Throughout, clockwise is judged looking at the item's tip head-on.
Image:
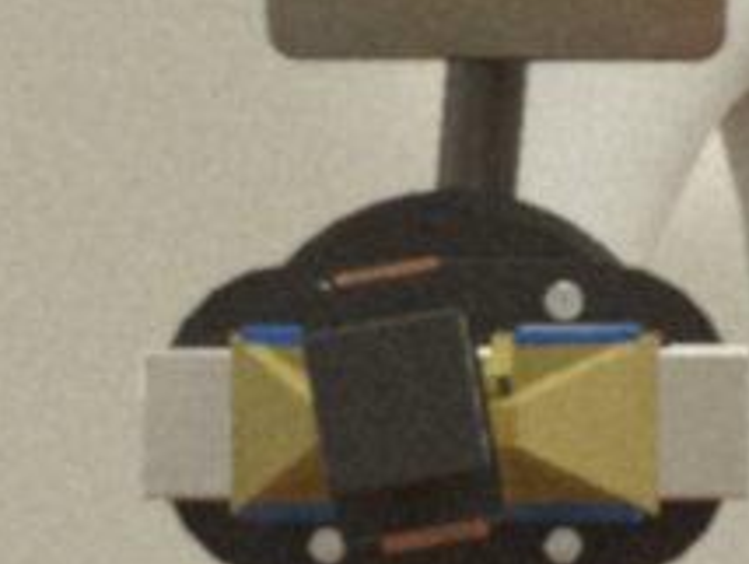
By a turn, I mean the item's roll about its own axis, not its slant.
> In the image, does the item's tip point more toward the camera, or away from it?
toward
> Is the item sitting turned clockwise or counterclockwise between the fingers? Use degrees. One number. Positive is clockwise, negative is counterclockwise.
-10
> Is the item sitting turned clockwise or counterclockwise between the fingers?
counterclockwise
